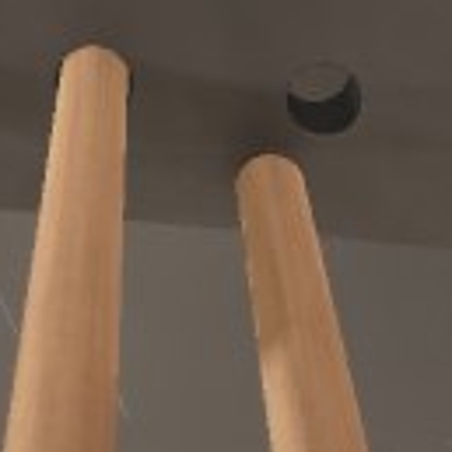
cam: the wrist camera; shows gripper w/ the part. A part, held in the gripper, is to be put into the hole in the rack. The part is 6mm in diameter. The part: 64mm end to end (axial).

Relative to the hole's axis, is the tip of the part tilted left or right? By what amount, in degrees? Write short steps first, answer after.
Tip at (270, 186)
20 mm back along its center line: (303, 363)
If it were straight, that would be at (303, 363)
The difference has a component of 0.0 px right
At about 14.23 px/mm, that's 0.0 / 14.23 = 0.0 mm
Its rear end leans asin(0.0 / 20) = 0° that way
=> 0°

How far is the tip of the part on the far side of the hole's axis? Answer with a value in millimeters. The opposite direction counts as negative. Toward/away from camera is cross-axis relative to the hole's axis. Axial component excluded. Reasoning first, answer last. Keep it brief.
Tip at (270, 186), hole at (324, 101)
Gap along the axis ≈ 0.1 mm
Pushed straight in, it lands at (270, 185)
Its miss has a component of 71.6 px away from the camera
Scale that way ≈ 10.71 px/mm
Offset = 71.6 / 10.71 = 6.7 mm
=> 6.7
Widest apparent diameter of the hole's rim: 76 px
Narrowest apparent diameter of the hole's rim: 70 px
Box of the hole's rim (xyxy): [287, 66, 362, 136]
